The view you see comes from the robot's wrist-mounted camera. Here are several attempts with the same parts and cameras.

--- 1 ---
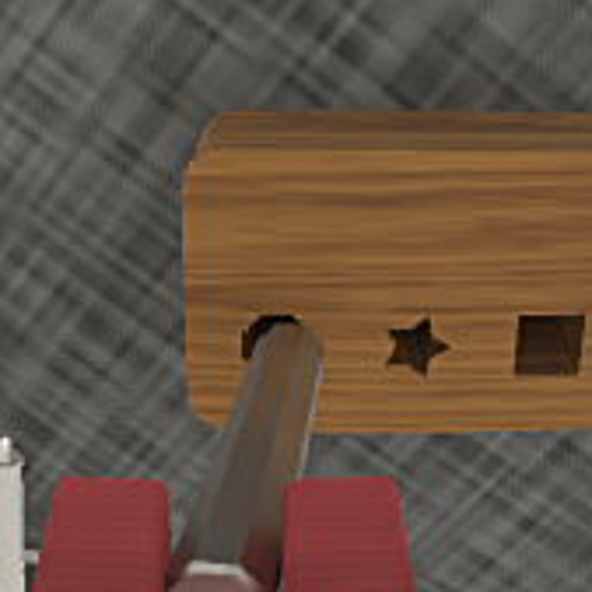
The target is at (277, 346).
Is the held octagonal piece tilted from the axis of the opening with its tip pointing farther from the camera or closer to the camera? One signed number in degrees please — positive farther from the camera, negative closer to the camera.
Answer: 6

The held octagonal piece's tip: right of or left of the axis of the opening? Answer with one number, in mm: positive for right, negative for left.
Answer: 2.1
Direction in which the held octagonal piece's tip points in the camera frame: [0.14, -0.11, 0.98]

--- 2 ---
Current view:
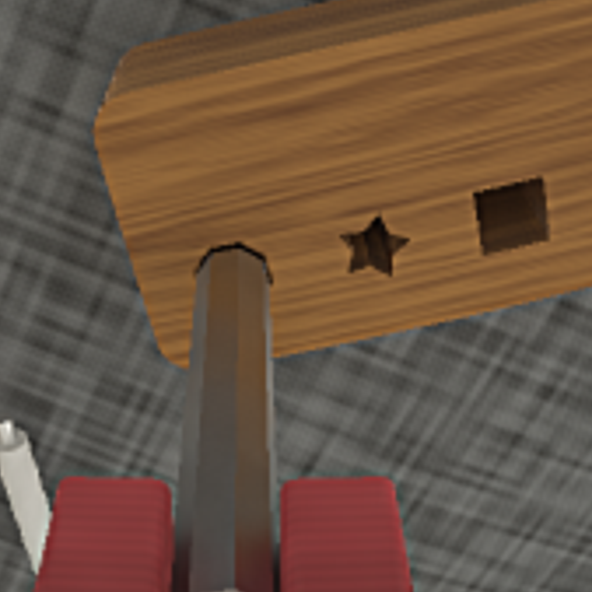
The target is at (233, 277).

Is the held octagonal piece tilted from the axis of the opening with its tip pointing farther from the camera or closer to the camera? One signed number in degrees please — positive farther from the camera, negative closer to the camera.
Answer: 0

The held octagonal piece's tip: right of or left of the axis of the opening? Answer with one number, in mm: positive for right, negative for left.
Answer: 0.0
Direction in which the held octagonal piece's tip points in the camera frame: [0.00, -0.33, 0.95]

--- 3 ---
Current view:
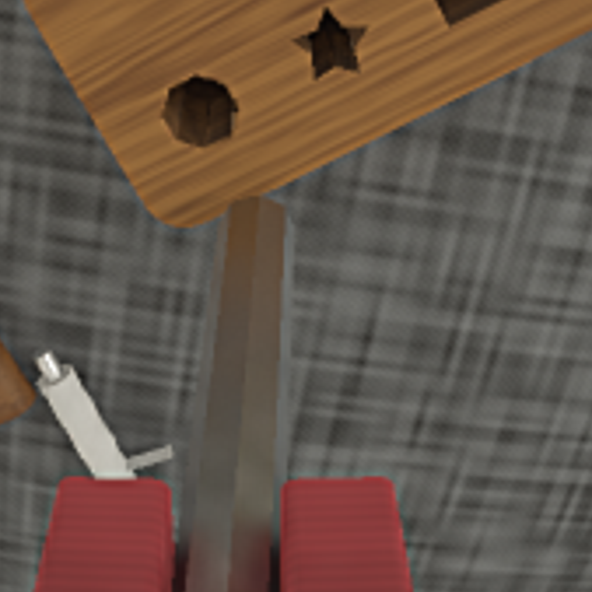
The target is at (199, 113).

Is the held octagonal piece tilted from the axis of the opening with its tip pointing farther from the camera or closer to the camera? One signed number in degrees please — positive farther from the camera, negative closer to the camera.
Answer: -11

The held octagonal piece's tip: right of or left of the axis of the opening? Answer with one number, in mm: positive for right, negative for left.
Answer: 9.3
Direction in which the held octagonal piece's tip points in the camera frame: [0.05, -0.48, 0.88]

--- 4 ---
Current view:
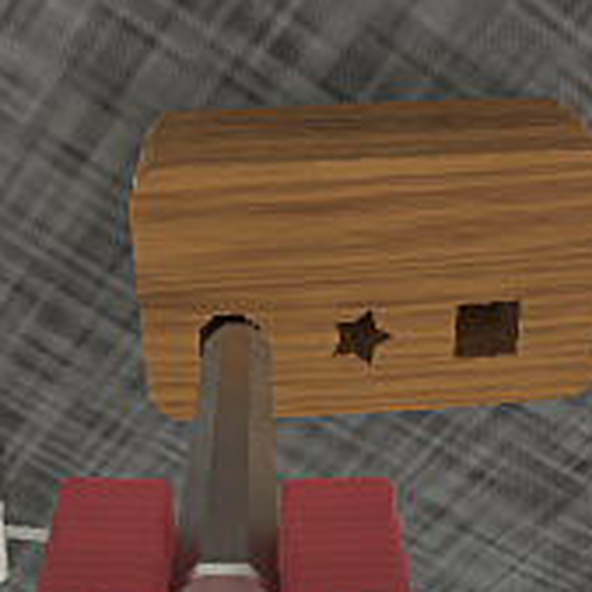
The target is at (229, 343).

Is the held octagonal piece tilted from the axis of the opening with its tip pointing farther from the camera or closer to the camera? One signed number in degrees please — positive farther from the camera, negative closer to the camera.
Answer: 13

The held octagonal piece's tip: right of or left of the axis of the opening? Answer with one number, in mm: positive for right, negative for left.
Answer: 1.3
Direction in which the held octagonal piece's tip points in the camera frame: [0.01, -0.11, 0.99]

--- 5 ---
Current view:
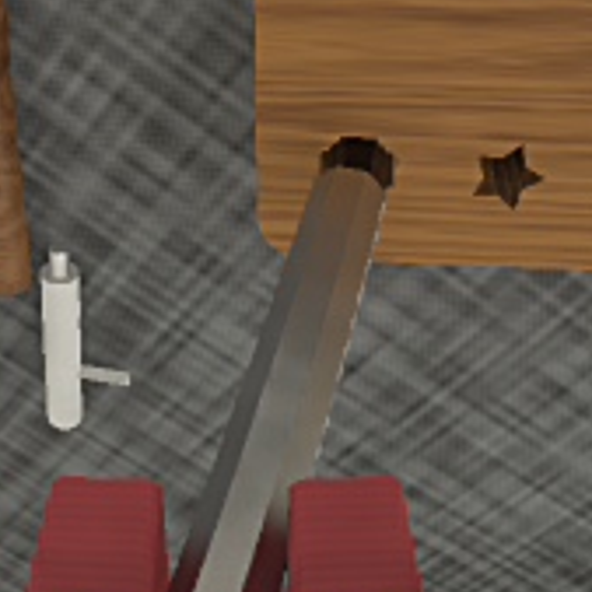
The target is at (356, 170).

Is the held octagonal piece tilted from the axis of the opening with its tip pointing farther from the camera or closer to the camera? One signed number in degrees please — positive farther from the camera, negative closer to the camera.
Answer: -8

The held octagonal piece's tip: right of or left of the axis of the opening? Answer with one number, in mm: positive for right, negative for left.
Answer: -0.8
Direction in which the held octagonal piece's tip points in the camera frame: [0.26, -0.56, 0.79]

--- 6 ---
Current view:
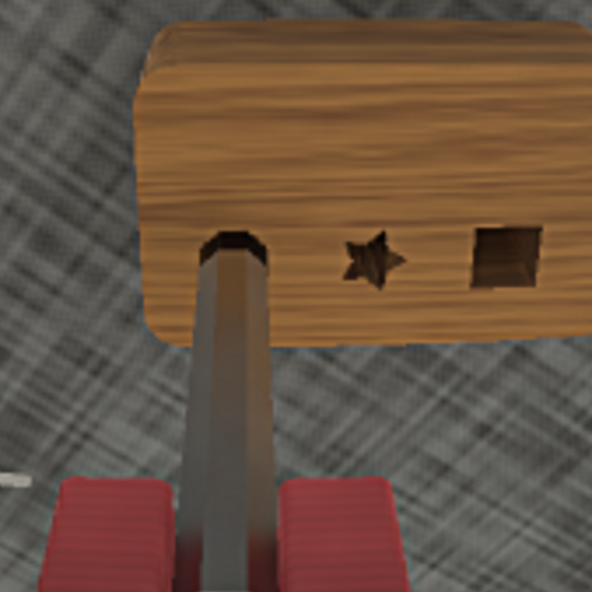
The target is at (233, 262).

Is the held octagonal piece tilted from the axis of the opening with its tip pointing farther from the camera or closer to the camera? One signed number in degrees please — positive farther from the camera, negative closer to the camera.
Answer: 0

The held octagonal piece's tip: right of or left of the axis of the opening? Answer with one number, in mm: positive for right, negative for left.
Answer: 0.0
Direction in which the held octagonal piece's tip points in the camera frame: [0.00, -0.33, 0.95]

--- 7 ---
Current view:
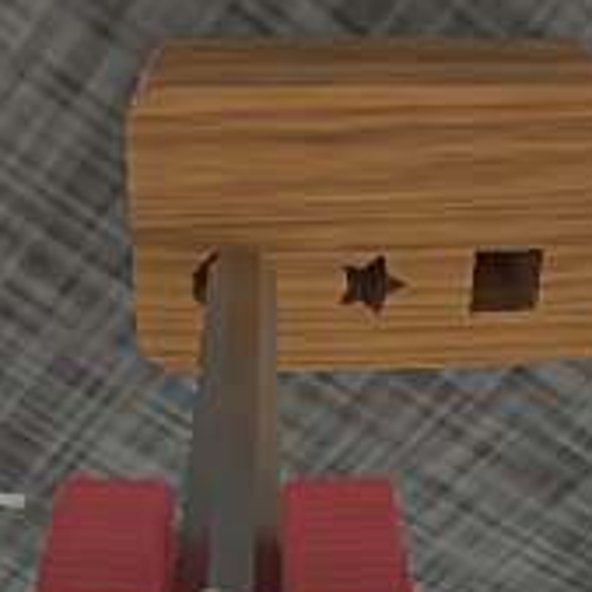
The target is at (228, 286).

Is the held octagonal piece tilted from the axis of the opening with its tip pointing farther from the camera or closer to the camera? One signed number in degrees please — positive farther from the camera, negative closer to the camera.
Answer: 0

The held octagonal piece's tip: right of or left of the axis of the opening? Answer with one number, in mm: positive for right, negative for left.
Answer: 1.9
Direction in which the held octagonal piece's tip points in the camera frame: [0.02, -0.33, 0.94]

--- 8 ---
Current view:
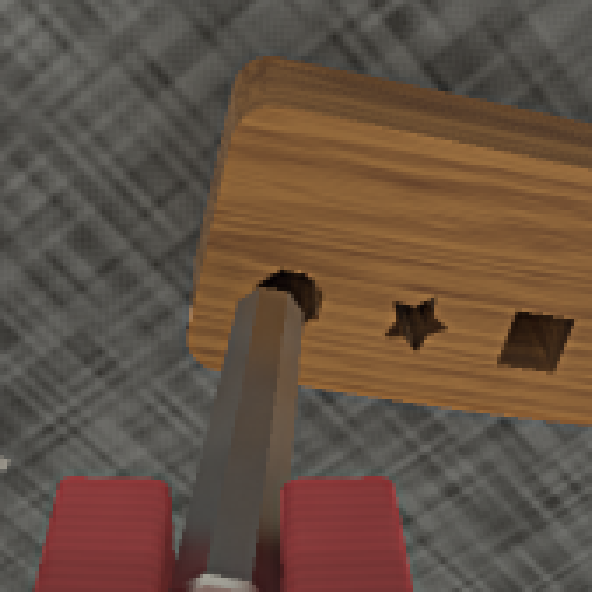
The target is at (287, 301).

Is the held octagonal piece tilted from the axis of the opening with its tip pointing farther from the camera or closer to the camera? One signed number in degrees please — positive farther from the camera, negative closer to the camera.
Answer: 7

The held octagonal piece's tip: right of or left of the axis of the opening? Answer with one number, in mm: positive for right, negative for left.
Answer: -2.9
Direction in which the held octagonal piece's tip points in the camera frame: [0.08, -0.21, 0.97]
